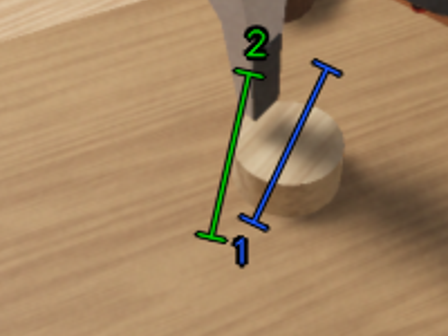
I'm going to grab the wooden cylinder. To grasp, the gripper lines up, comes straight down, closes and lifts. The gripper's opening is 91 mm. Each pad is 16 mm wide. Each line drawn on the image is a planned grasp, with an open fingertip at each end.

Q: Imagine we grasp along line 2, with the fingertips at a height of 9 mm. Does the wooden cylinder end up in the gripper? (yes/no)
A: no
